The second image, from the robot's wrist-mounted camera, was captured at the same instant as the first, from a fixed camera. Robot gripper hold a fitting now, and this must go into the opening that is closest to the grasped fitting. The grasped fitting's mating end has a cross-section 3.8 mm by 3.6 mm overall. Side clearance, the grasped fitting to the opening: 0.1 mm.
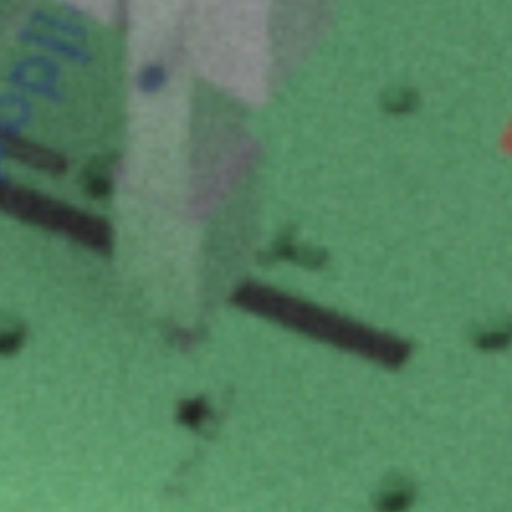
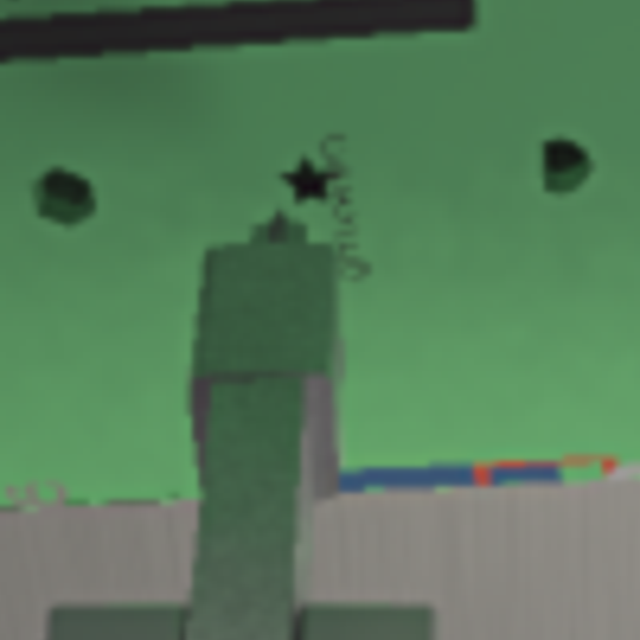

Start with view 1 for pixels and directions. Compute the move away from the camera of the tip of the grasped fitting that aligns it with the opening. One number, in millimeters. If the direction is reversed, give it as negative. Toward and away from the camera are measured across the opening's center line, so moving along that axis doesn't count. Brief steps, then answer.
View 1: tip at [185, 337], opening at [193, 412]
View 2: tip at [281, 231], opening at [308, 182]
Let g be the gap along the axis, d the offset away from view 1's camera, and s the offset to the right in view 1
s ≈ -0.2 mm
In view 1 it looks 6.0 mm out along the axis: 0.59 g + 0.8 d = 6.0
In view 2 it looks 3.6 mm out along the axis: 0.52 g - 0.56 d - 0.64 s = 3.6
Solving: g = 8.2 mm, d = 1.4 mm
Answer: -1.4
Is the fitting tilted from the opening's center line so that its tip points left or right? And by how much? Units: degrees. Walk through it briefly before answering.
Tip at [185, 337]
30 mm back along its center line: [188, 109]
If it were straight, that would be at [167, 101]
The difference has a component of 20.7 px right
At about 13.03 px/mm, that's 20.7 / 13.03 = 1.6 mm
Its rear end leans asin(1.6 / 30) = 3° that way, so its tip points left
Answer: Left, 3 degrees
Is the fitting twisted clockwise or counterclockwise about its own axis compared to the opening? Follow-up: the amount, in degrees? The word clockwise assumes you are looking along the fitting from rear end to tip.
Hard to tell from this view: probably between 28 degrees clockwise and 1 degree counterclockwise. A closer look or another angle would help.
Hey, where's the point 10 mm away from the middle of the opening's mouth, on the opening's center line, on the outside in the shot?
[187, 337]
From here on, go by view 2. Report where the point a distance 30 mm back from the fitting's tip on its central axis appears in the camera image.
[260, 507]
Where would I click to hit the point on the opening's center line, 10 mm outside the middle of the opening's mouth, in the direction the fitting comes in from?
[294, 260]
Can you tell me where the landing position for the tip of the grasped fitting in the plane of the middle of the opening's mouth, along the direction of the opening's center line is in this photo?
[292, 169]
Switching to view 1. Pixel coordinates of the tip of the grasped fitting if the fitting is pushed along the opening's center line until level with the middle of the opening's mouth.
[189, 398]
